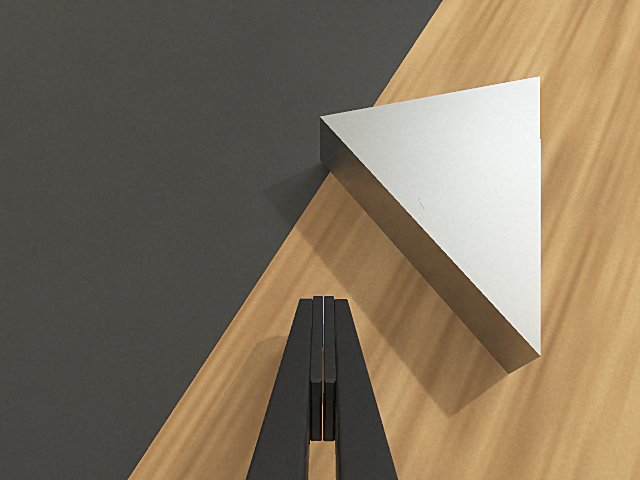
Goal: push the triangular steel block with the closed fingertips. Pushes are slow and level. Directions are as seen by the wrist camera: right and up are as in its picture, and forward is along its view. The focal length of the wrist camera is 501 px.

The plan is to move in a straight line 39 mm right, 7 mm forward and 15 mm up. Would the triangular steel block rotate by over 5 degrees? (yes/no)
yes

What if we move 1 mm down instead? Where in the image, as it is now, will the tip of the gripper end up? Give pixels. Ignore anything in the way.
(323, 327)
